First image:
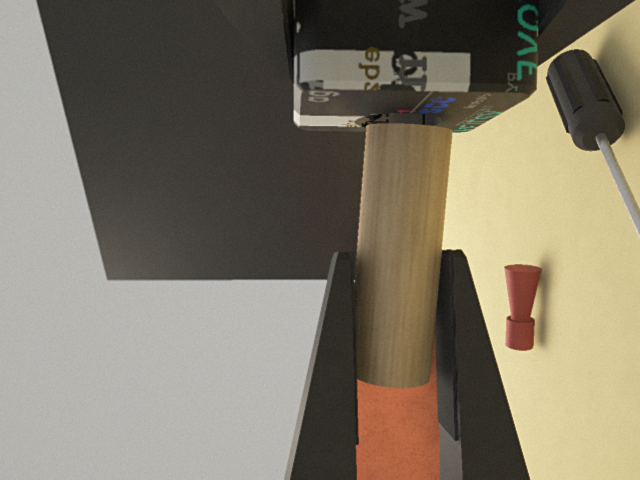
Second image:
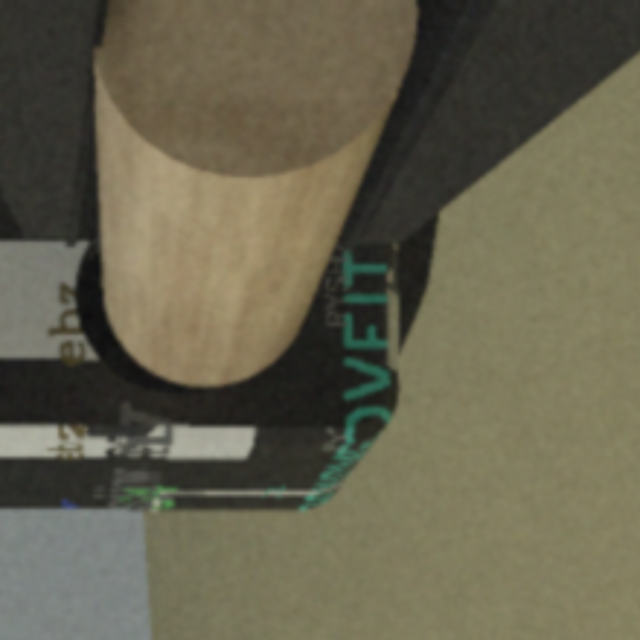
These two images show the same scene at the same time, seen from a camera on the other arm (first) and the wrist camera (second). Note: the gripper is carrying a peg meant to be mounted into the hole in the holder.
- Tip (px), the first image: (409, 128)
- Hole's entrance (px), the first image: (398, 122)
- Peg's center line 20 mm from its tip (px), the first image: (400, 234)
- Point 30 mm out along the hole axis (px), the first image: (396, 282)
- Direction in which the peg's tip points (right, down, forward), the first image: [0.07, -0.99, -0.10]
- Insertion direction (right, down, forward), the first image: [0.01, -1.00, -0.01]
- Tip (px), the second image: (206, 284)
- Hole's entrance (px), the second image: (178, 293)
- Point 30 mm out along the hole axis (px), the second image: (222, 114)
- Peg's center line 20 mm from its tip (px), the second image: (221, 199)
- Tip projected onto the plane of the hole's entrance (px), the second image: (205, 290)
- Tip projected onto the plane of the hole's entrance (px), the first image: (409, 121)

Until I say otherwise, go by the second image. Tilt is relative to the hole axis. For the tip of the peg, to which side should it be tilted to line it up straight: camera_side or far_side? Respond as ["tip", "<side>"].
["tip", "camera_side"]

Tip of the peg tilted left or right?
Right

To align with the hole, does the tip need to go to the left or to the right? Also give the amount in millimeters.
2 mm left

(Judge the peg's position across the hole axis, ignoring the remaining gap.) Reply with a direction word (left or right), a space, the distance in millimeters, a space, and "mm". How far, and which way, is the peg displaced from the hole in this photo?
right 2 mm

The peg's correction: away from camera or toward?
Toward the camera.

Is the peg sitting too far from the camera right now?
Yes
